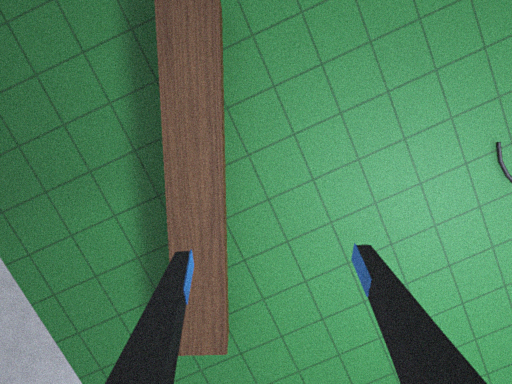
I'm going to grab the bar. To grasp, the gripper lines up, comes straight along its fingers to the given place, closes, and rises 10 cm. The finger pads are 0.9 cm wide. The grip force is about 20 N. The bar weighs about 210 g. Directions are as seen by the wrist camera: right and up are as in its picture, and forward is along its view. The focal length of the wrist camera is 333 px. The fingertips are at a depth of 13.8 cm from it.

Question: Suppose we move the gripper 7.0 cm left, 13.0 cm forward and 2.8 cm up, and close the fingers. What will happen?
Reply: A finger hits the bar on the way in.

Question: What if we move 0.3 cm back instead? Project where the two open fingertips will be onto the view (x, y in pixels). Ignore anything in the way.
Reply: (191, 259) and (354, 253)

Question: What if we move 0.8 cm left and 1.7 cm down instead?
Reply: (174, 299) and (334, 293)

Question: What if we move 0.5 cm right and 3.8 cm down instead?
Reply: (205, 350) and (364, 342)

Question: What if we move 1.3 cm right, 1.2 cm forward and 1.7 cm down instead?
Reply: (227, 290) and (373, 284)

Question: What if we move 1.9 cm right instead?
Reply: (239, 257) and (398, 251)

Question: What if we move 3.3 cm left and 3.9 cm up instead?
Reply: (111, 161) and (272, 157)

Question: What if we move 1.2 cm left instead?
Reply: (162, 257) and (322, 251)

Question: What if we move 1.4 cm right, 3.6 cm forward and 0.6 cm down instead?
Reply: (232, 255) and (359, 251)
